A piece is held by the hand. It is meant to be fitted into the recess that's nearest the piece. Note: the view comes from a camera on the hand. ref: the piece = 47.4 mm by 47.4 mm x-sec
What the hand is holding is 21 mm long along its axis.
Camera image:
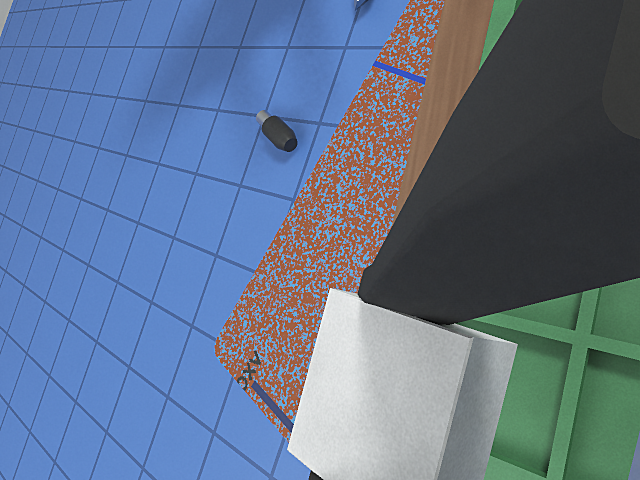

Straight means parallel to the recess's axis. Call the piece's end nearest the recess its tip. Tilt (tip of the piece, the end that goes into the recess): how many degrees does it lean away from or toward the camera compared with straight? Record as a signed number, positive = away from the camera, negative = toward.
-12.3°
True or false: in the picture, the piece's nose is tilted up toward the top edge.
False
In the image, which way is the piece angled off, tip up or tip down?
Tip down
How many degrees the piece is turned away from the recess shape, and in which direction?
3.1° clockwise
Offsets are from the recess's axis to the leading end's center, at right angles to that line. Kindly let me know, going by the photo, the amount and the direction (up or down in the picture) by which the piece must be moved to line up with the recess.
Up, 1.1 mm
